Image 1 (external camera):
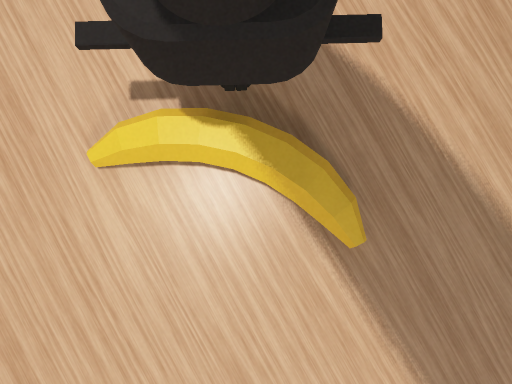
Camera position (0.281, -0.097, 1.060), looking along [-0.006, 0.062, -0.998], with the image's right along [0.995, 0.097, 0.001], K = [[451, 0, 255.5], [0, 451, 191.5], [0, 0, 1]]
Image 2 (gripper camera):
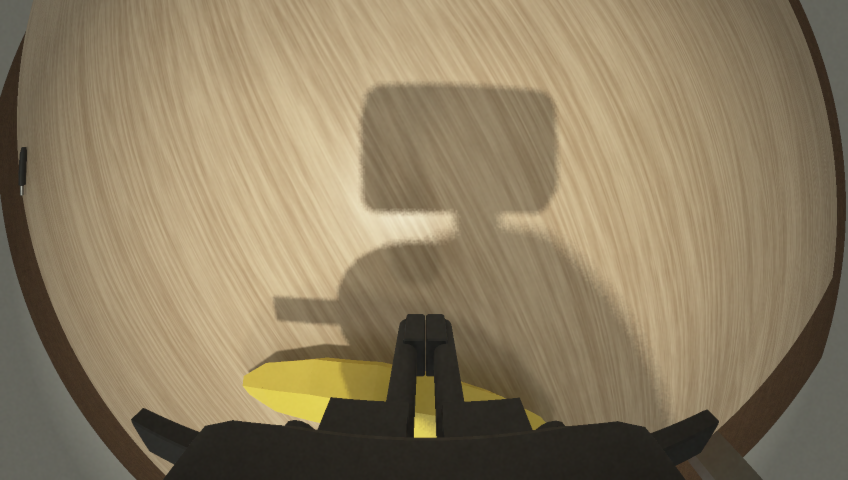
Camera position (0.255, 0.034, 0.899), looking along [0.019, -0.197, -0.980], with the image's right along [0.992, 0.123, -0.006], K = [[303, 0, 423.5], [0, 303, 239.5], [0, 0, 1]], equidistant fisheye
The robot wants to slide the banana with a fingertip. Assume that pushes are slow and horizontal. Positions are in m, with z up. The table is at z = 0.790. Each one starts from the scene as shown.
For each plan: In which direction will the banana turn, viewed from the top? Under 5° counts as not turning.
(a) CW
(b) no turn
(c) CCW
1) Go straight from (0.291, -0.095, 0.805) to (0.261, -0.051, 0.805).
c
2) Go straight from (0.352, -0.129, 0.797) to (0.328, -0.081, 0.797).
c
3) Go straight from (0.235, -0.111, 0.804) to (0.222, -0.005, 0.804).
a
